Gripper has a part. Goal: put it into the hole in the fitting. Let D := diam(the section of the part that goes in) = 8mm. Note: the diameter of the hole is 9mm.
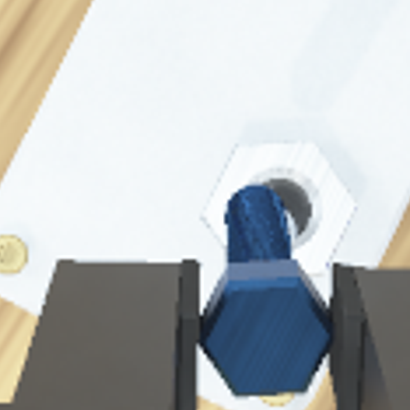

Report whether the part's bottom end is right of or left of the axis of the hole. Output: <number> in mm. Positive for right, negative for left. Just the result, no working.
-4

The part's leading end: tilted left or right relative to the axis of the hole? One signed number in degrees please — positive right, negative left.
1.3

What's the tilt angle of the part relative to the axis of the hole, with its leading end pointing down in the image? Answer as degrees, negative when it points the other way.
-20.1

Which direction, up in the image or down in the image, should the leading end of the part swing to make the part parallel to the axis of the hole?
Down

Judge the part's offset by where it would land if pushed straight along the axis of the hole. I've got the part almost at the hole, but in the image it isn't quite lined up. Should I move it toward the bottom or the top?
top
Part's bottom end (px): (255, 212)
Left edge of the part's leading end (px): (225, 212)
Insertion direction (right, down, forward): [-0.03, 0.06, 1.00]
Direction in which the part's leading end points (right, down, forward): [-0.01, -0.28, 0.96]

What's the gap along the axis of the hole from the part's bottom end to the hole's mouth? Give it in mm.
Can't tell exactly from nearly end-on: probably 0 to 19 mm. A look from the side would settle it.
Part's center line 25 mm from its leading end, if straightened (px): (265, 189)
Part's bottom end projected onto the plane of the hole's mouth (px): (251, 221)
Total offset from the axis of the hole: 4 mm
